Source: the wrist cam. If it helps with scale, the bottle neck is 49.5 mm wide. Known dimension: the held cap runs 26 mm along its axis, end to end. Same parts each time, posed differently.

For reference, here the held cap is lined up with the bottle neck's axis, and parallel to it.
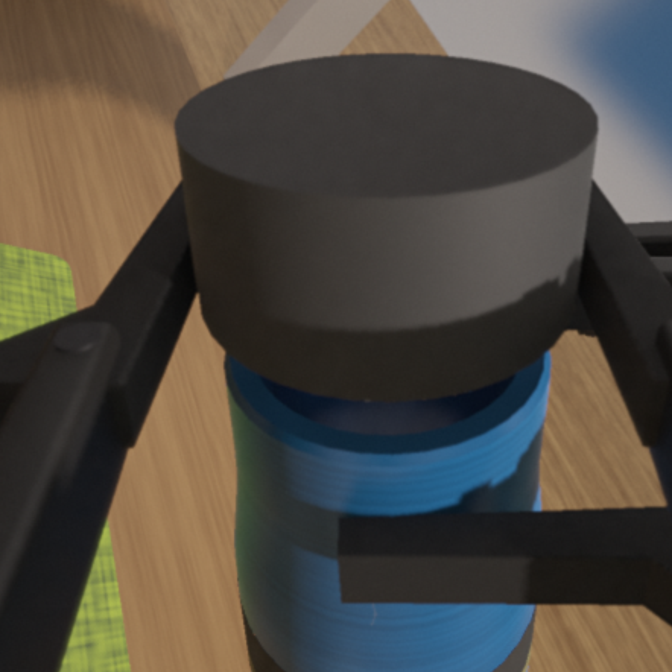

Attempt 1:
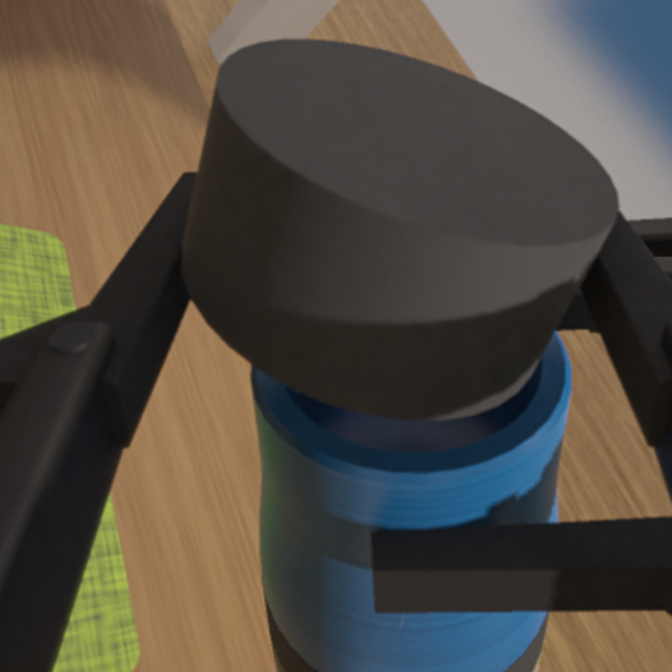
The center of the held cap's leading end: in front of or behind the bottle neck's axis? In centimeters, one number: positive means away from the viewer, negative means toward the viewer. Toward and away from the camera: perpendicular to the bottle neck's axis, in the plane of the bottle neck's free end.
0.01
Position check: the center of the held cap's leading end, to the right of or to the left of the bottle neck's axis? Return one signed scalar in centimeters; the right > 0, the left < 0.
-0.66
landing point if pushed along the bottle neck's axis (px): (367, 350)
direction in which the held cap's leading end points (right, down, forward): [-0.29, 0.83, 0.48]
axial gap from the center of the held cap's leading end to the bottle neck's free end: 1.32 cm

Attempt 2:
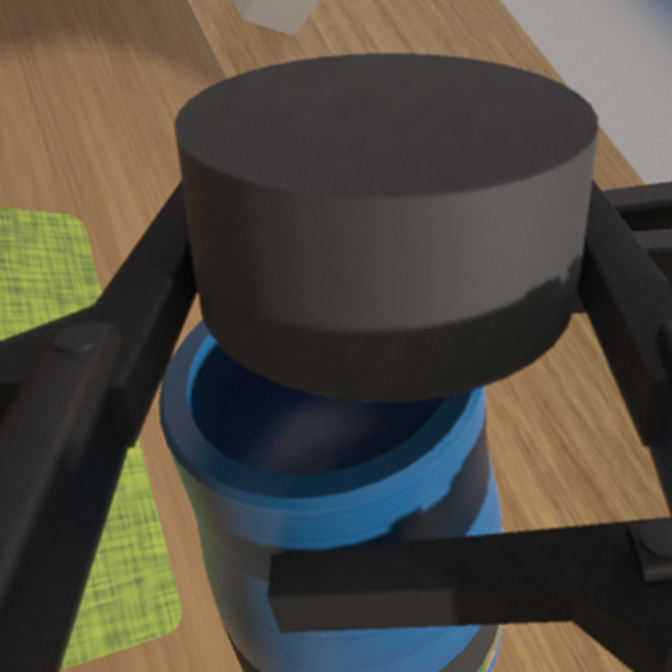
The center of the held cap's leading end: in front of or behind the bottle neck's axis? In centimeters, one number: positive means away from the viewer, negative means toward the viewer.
0.22
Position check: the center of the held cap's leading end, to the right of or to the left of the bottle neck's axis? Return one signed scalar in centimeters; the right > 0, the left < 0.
1.17
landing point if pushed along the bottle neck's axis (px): (393, 338)
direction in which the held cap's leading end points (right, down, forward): [0.01, 0.89, 0.46]
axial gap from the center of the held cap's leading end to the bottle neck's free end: 1.21 cm

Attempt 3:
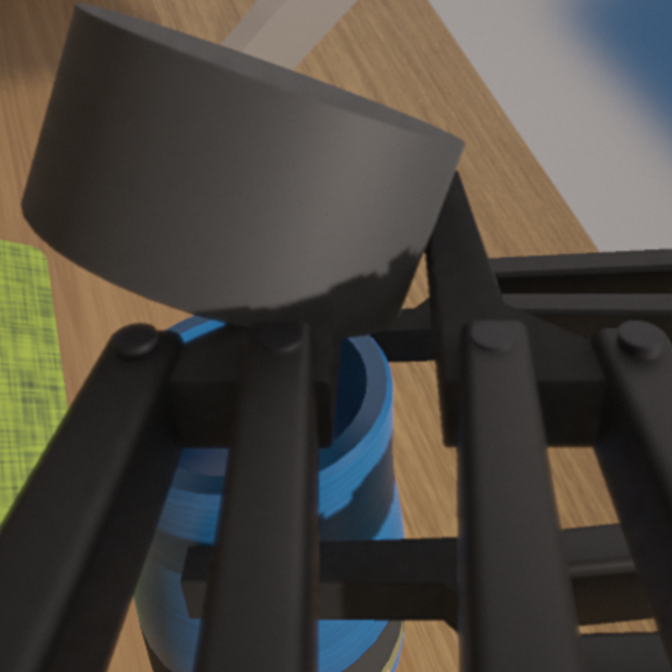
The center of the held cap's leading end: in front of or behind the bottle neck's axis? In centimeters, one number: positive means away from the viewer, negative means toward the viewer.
-0.76
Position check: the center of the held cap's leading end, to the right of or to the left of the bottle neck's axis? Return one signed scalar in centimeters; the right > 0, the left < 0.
-0.15
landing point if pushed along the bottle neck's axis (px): (245, 415)
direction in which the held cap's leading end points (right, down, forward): [-0.34, 0.92, 0.18]
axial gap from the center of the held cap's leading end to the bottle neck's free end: 3.22 cm

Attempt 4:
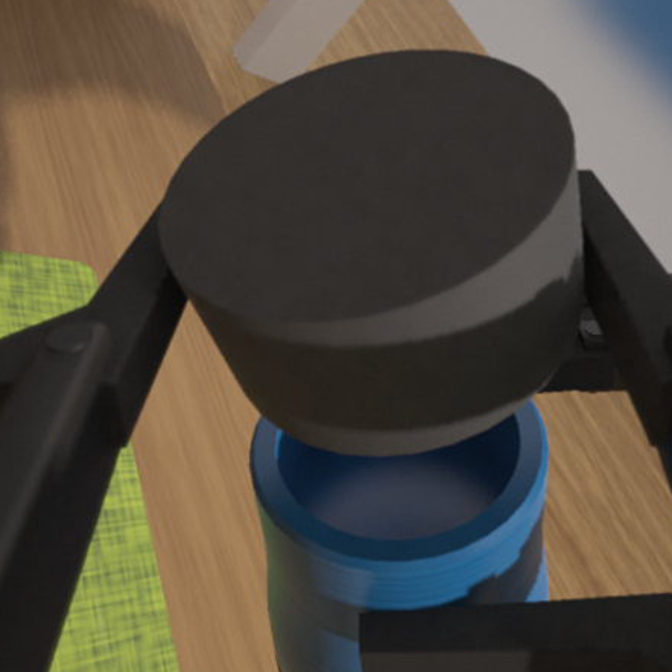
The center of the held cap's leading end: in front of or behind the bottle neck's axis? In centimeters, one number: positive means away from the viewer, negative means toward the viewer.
0.19
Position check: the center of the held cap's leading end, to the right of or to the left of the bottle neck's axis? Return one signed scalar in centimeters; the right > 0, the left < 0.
0.19
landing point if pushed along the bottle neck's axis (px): (407, 422)
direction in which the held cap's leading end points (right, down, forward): [0.22, 0.74, 0.64]
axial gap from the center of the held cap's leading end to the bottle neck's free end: 2.67 cm

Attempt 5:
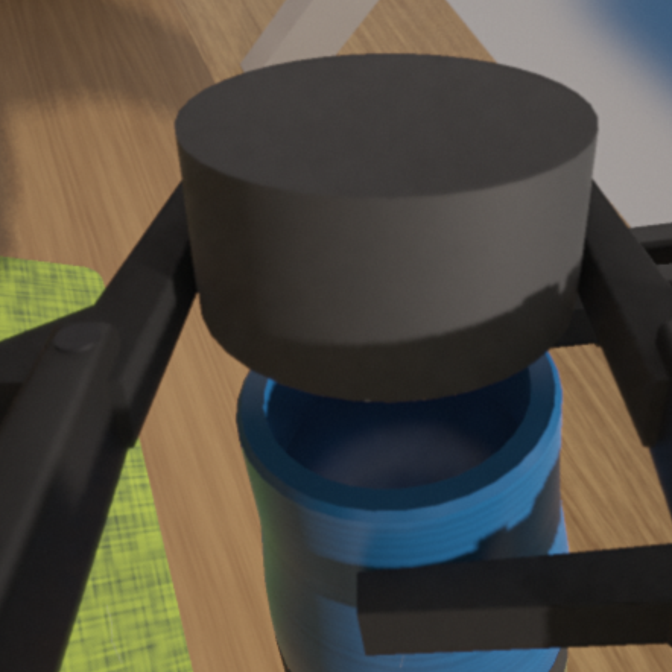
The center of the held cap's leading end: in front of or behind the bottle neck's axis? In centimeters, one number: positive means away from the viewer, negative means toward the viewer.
0.36
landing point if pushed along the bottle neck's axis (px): (396, 364)
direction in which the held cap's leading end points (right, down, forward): [0.01, 0.89, 0.46]
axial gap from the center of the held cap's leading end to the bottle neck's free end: 1.65 cm

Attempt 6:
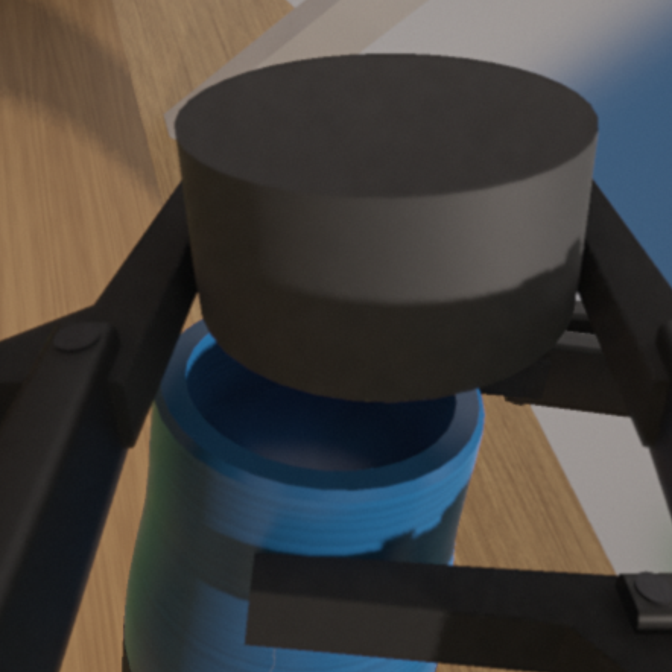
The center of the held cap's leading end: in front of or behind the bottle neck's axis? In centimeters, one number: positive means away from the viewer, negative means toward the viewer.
0.29
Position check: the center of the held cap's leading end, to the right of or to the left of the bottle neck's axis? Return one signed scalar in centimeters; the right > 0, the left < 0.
0.67
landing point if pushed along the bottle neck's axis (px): (369, 372)
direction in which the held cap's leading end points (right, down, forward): [0.01, 0.89, 0.46]
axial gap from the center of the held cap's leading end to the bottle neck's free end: 1.65 cm

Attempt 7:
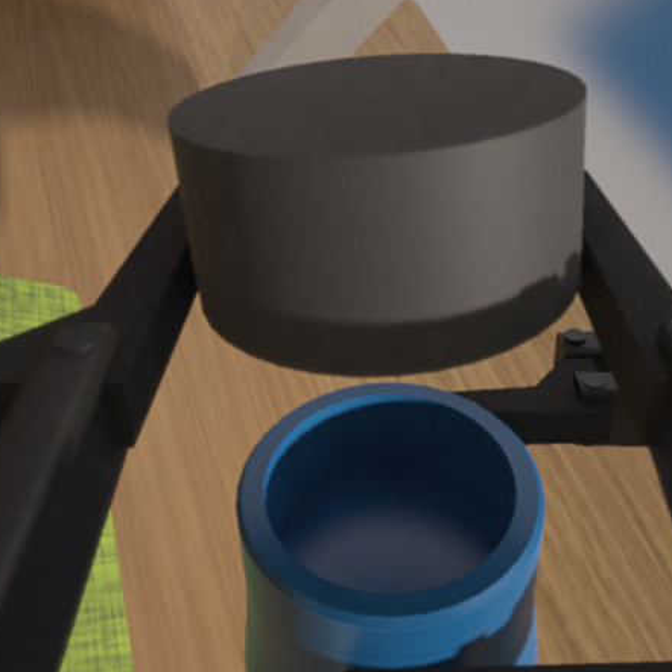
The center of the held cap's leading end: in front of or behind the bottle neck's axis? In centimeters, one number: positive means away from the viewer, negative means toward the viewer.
0.48
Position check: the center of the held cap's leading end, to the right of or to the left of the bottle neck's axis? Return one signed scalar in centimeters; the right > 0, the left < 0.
-0.01
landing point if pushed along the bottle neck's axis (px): (389, 456)
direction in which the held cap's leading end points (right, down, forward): [0.07, 0.92, 0.38]
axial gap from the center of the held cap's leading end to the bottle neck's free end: 3.66 cm
